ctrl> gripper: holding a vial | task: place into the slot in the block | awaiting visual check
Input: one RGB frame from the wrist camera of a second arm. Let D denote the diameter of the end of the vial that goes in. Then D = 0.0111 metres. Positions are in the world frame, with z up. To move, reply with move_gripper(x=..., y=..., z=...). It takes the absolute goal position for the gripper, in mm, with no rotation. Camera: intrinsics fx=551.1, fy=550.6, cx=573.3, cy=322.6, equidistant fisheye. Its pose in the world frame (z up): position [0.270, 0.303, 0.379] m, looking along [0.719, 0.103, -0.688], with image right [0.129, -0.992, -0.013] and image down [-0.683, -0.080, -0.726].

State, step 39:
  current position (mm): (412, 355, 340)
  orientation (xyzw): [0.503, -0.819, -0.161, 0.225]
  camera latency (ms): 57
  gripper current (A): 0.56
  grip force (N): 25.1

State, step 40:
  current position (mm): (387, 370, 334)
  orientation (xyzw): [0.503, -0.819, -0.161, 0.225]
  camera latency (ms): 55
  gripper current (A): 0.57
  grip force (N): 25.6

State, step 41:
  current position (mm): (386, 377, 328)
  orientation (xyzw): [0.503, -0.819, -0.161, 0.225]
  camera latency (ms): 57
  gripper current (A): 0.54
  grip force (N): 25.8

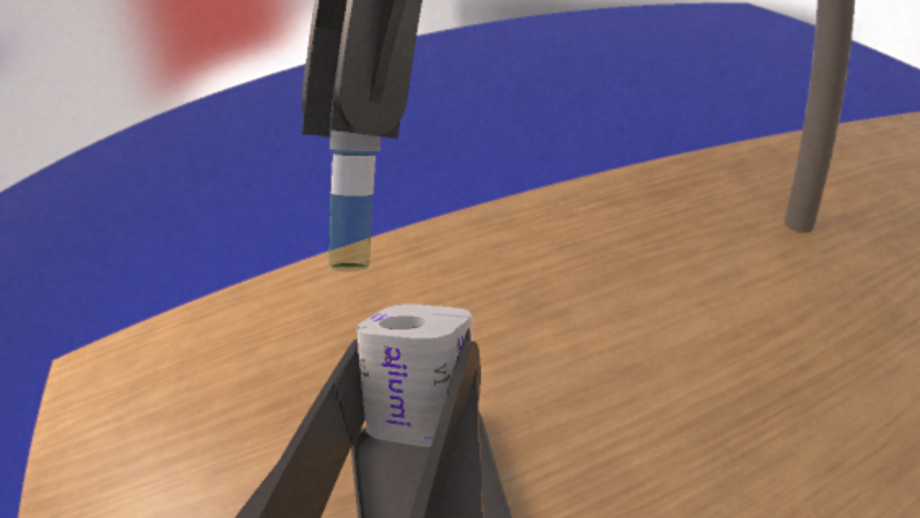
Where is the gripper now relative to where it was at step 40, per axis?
(-1, 7, -6)
